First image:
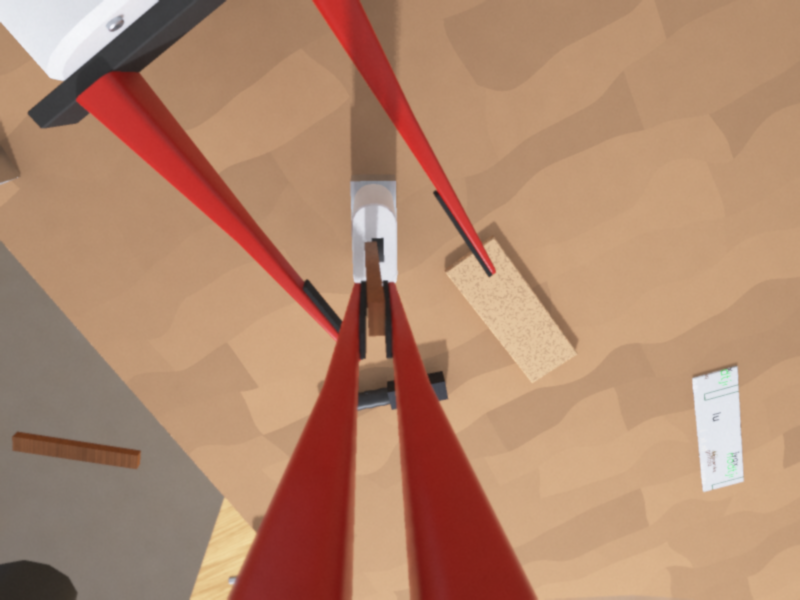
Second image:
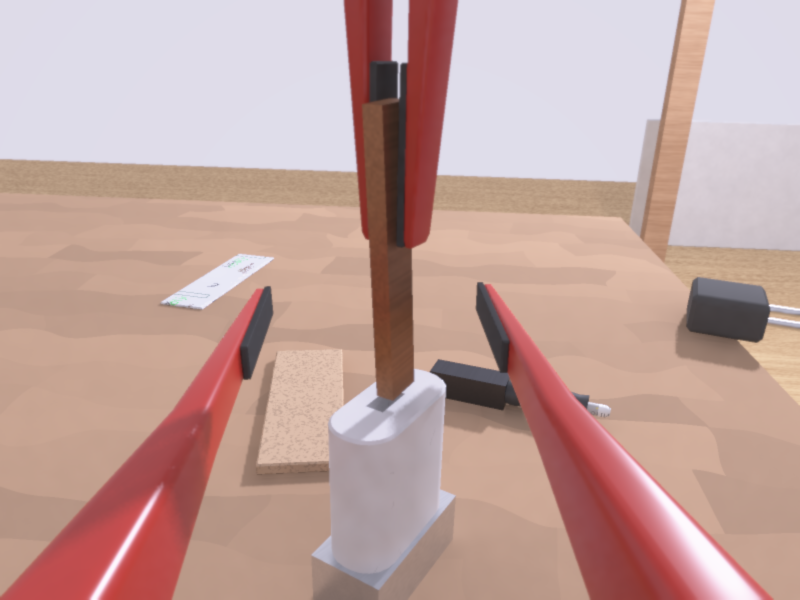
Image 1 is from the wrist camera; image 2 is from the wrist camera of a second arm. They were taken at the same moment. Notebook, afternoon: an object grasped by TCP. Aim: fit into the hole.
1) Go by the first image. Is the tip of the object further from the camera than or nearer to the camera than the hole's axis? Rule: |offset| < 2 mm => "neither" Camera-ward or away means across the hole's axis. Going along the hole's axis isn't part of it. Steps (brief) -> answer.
The first image: tip at [370, 254], hole at [377, 250]
The second image: tip at [395, 388], hole at [385, 399]
Let g be the gap along the axis, d the offset away from the first image's camera, and s the offset to the right in the first image
s ≈ -2.7 mm
In the first image it looks 1.3 mm out along the axis: 0.31 g + 0.95 d + 0.02 s = 1.3
In the second image it looks 2.7 mm out along the axis: 0.85 g + 0.44 d + 0.28 s = 2.7
Solving: g = 4.0 mm, d = 0.1 mm
Answer: neither

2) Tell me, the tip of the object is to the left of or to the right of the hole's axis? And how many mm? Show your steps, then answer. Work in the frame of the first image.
Tip at [370, 254], hole at [377, 250]
Gap along the axis ≈ 4.0 mm
Pushed straight in, it lands at [370, 250]
Its miss has a component of 7.0 px to the left
Scale that way ≈ 2.57 px/mm
Offset = 7.0 / 2.57 = 2.7 mm
Answer: Left, 2.7 mm

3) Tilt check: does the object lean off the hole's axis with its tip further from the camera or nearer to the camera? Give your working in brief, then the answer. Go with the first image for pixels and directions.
Tip at [370, 254]
50 mm back along its center line: [374, 299]
If it were straight, that would be at [371, 307]
The difference has a component of 7.8 px nearer to the camera
At about 3.09 px/mm, that's 7.8 / 3.09 = 2.5 mm
Its tail end leans asin(2.5 / 50) = 3° that way, so its tip points further from the camera
Answer: Further
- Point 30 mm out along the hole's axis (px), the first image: [379, 277]
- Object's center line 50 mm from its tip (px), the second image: [388, 181]
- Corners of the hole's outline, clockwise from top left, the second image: [365, 406], [388, 388], [405, 393], [382, 412]
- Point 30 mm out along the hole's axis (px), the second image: [387, 284]
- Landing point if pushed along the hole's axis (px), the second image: [395, 402]
